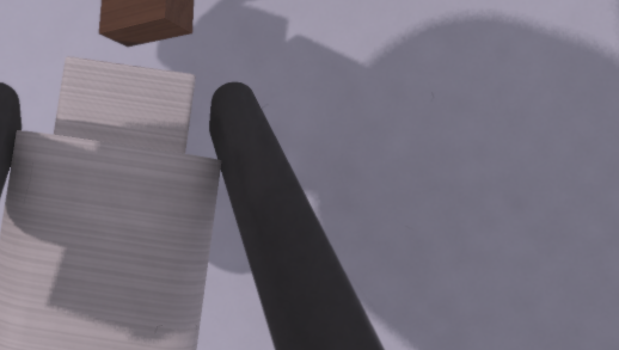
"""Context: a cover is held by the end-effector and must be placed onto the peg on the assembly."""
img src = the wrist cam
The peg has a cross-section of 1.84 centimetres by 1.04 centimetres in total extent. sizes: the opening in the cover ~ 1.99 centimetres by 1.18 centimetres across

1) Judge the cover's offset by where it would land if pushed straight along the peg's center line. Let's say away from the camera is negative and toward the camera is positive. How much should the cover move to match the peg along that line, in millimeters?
+1.8 mm

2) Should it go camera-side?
Yes.

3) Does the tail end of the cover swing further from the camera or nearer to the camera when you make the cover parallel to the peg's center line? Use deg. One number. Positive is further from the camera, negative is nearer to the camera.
-7

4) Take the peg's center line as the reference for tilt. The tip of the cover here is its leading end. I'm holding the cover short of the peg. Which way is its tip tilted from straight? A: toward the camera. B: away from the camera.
A

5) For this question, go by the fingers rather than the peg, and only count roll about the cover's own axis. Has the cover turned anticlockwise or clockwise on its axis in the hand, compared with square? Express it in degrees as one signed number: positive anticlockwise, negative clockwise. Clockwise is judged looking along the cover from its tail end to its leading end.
+1

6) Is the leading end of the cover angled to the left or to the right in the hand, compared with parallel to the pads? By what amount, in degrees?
8 degrees right

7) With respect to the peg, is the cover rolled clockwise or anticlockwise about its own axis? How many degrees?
40 degrees clockwise

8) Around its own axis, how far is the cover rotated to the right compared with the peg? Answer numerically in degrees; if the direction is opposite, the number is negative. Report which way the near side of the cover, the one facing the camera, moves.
+40
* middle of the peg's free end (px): (144, 33)
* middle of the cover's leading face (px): (130, 72)
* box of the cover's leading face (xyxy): [64, 55, 197, 87]
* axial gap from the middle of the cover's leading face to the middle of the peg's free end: 8.7 mm
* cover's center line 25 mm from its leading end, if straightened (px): (122, 185)
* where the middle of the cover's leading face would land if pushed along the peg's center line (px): (132, 35)
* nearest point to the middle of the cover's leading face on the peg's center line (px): (142, 71)
